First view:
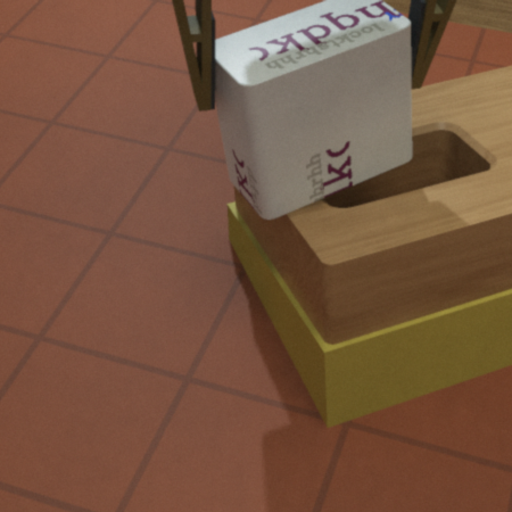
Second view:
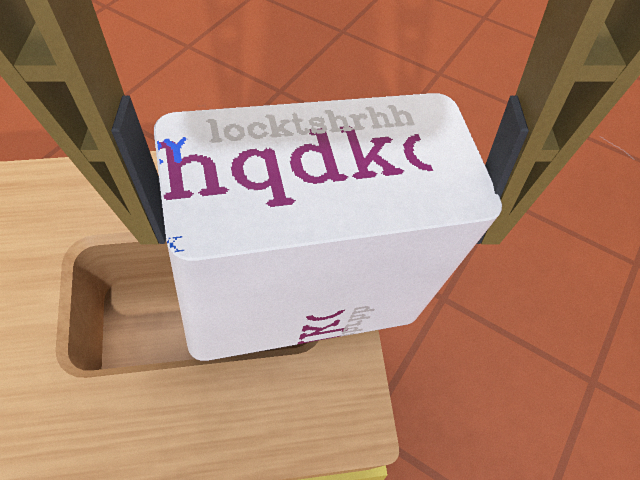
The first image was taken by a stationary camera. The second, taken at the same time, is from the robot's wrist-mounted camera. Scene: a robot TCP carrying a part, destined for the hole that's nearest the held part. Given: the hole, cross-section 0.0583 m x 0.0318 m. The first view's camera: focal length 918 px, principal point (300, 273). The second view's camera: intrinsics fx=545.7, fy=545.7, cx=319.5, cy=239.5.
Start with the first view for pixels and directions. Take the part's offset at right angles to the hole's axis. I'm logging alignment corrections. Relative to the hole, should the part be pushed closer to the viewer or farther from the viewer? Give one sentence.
It should be pushed farther from the viewer.
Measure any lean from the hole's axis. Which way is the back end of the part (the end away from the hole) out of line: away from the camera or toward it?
Toward it
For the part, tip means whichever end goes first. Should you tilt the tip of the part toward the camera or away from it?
toward
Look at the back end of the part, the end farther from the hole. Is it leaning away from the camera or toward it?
Toward it
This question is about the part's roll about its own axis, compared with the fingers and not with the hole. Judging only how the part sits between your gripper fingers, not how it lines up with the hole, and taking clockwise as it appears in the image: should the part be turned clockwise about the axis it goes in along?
Yes
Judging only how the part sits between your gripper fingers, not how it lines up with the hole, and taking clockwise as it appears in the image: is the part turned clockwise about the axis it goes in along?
No
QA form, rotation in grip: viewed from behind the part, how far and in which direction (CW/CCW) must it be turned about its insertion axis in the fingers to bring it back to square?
13° CW
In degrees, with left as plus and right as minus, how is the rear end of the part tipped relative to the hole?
+3°
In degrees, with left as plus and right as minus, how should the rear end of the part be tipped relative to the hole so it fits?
-3°
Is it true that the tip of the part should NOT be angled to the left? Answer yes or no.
no
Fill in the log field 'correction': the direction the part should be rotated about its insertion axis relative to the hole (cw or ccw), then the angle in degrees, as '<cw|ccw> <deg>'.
cw 6
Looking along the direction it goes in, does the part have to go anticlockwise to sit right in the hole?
No
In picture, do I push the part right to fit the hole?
Yes
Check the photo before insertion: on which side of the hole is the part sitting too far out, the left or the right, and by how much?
The left, 24.3 mm
